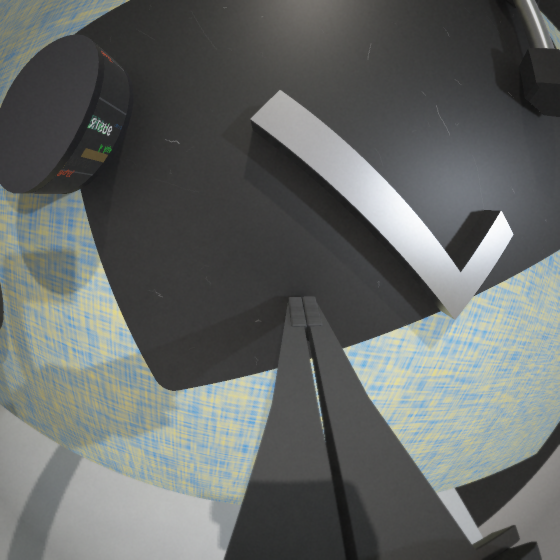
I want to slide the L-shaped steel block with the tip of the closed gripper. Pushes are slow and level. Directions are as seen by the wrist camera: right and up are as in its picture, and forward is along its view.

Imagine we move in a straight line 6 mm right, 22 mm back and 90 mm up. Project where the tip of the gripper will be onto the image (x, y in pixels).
[314, 108]

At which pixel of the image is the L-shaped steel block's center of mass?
[413, 223]

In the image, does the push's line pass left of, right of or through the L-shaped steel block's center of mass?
Left of it

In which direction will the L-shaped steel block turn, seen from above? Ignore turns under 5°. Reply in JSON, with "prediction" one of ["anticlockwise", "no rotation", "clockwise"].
{"prediction": "clockwise"}

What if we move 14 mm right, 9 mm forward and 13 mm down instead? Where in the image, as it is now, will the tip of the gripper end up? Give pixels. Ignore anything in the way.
[327, 328]
